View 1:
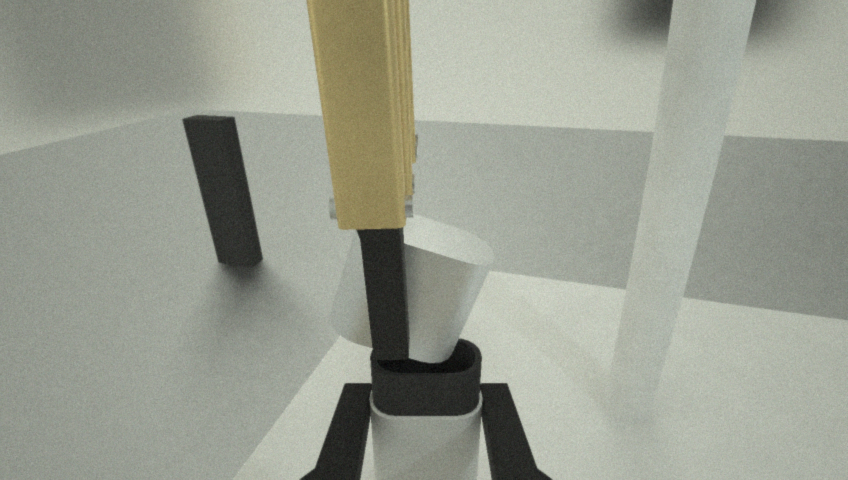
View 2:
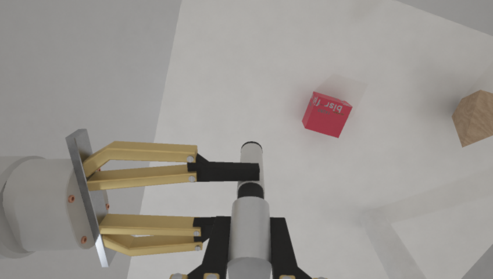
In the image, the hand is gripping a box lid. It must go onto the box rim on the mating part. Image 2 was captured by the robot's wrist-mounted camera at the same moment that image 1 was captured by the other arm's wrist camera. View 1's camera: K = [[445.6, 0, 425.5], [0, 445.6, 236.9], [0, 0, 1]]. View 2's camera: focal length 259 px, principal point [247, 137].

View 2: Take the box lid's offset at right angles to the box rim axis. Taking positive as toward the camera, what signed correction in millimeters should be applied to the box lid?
-10.5 mm
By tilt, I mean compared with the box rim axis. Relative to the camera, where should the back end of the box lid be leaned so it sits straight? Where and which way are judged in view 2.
Toward the camera
